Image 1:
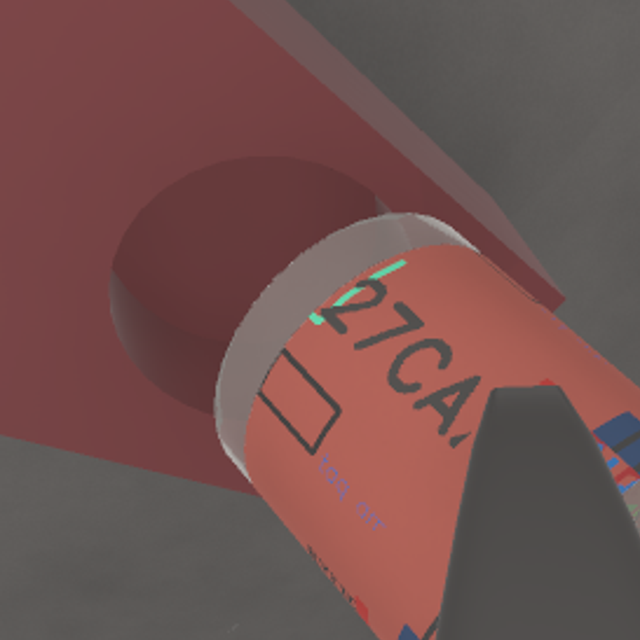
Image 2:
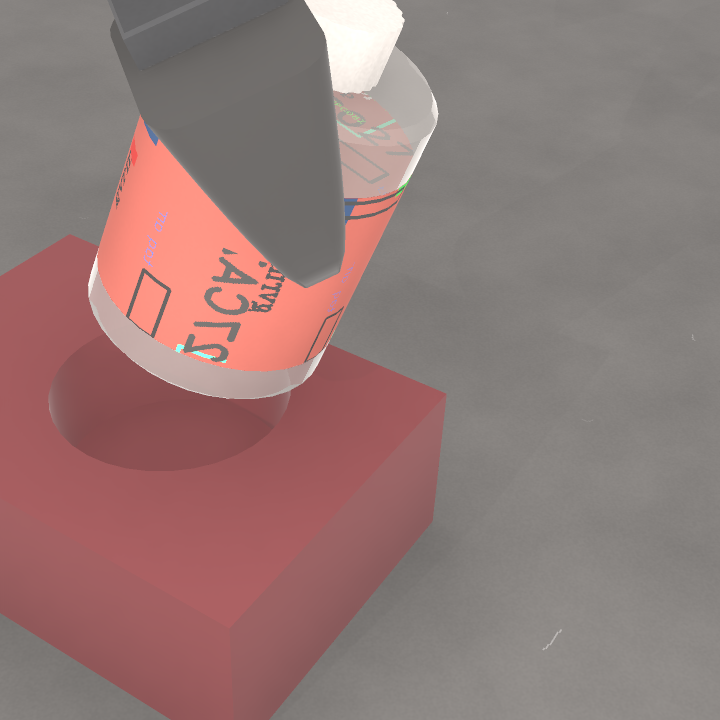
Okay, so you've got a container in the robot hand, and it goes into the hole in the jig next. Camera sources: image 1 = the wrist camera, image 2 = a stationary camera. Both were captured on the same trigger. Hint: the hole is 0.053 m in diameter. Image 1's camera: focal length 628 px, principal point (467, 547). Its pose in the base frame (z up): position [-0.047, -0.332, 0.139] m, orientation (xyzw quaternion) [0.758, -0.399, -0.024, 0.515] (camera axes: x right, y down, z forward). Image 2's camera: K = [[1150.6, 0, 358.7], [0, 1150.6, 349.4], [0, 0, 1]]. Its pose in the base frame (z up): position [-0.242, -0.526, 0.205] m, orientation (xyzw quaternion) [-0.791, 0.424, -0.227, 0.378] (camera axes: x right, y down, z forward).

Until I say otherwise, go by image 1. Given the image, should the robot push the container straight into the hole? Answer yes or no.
No. Swing the container's back end 18 degrees to the left and 8 degrees nearer to the camera, pivoting on its leading end. Move the container 8.7 mm to the left. Then slide it straight in.
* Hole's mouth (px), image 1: (278, 313)
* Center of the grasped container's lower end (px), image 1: (352, 359)
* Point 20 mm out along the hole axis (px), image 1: (307, 389)
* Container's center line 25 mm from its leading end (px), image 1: (448, 457)
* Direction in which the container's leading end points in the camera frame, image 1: [-0.65, -0.70, 0.29]
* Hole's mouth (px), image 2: (171, 388)
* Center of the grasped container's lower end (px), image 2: (206, 319)
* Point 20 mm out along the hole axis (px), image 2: (165, 315)
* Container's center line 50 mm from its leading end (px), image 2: (284, 124)
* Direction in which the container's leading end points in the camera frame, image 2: [-0.37, 0.72, 0.58]
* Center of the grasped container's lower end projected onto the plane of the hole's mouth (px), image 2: (209, 380)
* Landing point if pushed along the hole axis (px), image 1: (324, 296)

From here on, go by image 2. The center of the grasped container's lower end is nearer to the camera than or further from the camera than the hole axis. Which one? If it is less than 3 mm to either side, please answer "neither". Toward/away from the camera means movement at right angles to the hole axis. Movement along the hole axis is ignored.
neither

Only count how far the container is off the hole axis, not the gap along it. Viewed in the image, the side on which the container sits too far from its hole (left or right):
Right

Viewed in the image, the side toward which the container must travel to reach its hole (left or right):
Left
